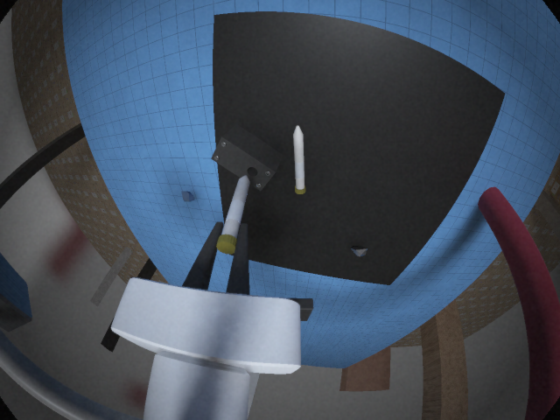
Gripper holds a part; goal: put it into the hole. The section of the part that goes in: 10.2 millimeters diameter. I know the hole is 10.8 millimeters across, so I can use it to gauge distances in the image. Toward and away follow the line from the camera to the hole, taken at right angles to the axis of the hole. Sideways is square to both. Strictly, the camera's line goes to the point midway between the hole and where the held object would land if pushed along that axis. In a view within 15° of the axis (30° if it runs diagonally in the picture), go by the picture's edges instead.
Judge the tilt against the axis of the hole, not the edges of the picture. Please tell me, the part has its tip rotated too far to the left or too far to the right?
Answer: Too far to the left.
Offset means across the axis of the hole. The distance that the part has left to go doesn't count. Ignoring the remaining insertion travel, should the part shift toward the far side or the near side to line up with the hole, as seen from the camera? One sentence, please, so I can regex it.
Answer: It should shift toward the far side.
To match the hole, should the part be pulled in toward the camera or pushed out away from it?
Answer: Pushed out
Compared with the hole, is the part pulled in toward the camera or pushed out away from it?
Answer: Pulled in
